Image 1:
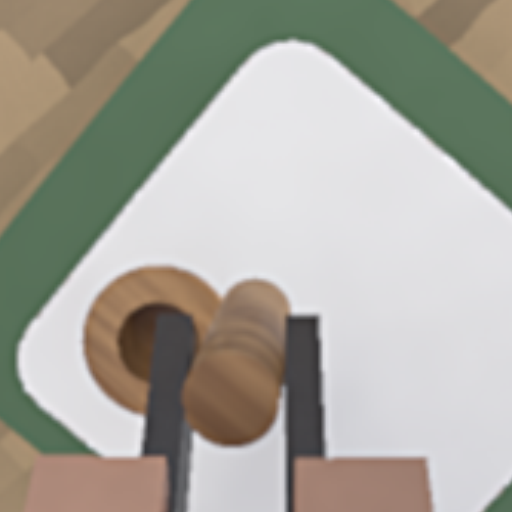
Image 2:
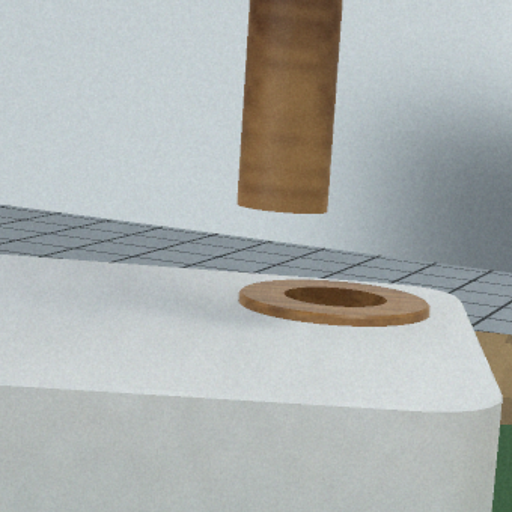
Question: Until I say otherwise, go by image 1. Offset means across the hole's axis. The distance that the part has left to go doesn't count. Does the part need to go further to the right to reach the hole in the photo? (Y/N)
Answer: N
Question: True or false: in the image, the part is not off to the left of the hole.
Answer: True
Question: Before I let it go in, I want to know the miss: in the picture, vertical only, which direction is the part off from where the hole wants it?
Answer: Up
